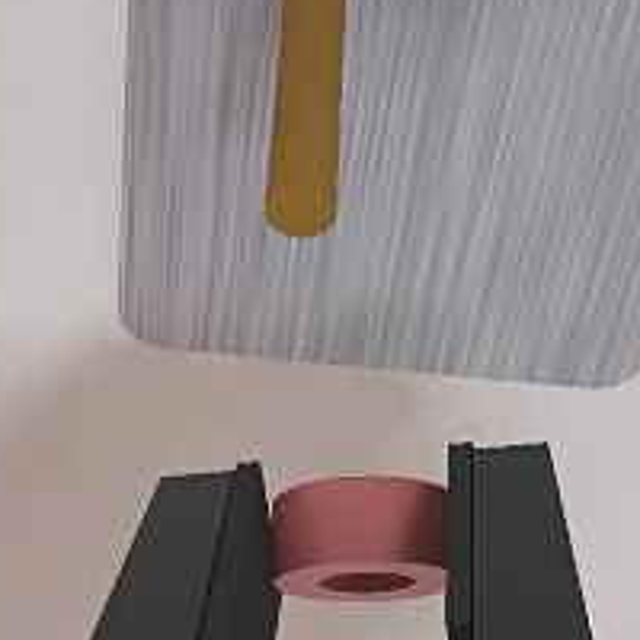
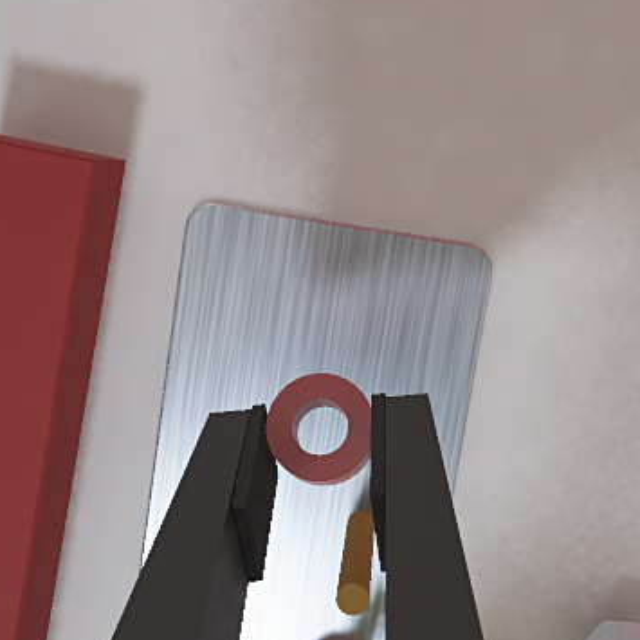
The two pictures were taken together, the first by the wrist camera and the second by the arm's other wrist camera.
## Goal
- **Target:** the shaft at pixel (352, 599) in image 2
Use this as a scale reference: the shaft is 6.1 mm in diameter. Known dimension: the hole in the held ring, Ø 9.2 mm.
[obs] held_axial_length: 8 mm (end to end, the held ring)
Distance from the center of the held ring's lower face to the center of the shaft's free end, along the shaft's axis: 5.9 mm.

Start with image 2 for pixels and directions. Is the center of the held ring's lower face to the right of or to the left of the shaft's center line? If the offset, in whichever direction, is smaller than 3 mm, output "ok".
left

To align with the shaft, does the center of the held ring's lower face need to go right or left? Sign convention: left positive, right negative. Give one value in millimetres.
-10

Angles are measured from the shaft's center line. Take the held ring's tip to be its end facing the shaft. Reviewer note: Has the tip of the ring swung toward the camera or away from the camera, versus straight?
The tip has swung 22° away from the camera.

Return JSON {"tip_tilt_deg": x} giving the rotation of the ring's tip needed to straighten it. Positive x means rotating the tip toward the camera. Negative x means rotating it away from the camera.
{"tip_tilt_deg": 22}

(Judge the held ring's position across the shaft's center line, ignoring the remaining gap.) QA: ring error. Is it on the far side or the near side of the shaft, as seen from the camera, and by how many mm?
Near side, 31 mm

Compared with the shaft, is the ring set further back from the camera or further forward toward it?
Further forward
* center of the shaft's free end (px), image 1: (300,212)
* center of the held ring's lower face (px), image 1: (365,499)
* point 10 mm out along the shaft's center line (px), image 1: (294,296)
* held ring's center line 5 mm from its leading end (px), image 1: (366,550)
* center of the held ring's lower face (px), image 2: (324,433)
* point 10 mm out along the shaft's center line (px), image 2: (349,624)
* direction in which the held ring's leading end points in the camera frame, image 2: [0.06, 0.26, 0.96]
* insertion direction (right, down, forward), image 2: [0.05, -0.14, 0.99]
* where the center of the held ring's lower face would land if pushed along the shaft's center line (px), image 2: (327,424)
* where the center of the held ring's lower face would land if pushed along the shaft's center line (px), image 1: (366,451)

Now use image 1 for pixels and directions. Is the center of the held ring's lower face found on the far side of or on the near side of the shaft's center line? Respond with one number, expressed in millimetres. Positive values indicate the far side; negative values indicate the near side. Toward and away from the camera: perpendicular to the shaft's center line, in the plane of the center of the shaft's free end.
32

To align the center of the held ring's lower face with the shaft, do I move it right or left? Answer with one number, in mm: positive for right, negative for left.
-7

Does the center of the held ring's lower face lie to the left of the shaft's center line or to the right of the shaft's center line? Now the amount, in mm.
right, 7 mm

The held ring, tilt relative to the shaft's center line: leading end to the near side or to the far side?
near side
